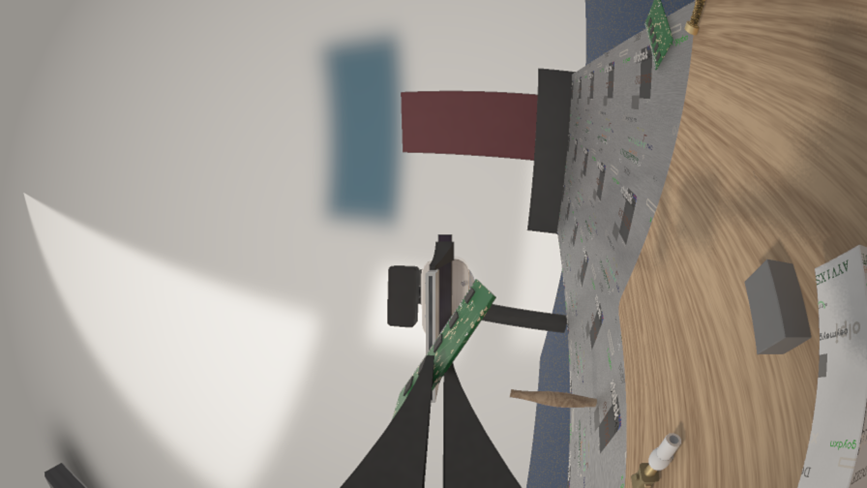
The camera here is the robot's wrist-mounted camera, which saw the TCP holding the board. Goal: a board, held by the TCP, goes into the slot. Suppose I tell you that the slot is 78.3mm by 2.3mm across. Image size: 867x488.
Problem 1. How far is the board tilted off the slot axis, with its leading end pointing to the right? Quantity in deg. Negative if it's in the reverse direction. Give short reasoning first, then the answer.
Leading end at [437, 339]
50 mm back along its center line: [435, 375]
If it were straight, that would be at [426, 376]
The difference has a component of 8.6 px to the right
At about 2.56 px/mm, that's 8.6 / 2.56 = 3.4 mm
Its rear end leans asin(3.4 / 50) = 4° that way, so its leading end points to the left
Final answer: -4

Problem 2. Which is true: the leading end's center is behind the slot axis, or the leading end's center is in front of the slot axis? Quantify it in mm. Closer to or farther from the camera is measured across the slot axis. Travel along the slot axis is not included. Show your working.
Leading end at [437, 339], slot at [430, 342]
Gap along the axis ≈ 13.2 mm
Pushed straight in, it lands at [440, 332]
Its miss has a component of 11.9 px toward the viewer
Scale that way ≈ 1.61 px/mm
Offset = 11.9 / 1.61 = 7.4 mm
Final answer: In front, 7.4 mm

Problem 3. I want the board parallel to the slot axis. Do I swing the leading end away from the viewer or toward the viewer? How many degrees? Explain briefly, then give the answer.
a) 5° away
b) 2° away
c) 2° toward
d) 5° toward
Leading end at [437, 339]
50 mm back along its center line: [435, 375]
If it were straight, that would be at [426, 376]
The difference has a component of 4.0 px toward the viewer
At about 2.27 px/mm, that's 4.0 / 2.27 = 1.8 mm
Its rear end leans asin(1.8 / 50) = 2° that way, so its leading end points away from the viewer
Final answer: c

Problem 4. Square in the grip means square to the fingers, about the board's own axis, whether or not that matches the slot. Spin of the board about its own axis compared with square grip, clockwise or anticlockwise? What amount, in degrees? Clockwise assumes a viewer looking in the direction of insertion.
Clockwise, 30°

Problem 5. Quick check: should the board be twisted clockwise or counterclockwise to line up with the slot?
counterclockwise

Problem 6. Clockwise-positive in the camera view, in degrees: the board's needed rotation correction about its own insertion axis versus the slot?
-32°
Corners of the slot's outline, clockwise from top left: [428, 277], [432, 277], [432, 398], [429, 398]
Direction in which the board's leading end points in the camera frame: [0.03, 0.01, 1.00]
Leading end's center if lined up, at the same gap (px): [427, 349]
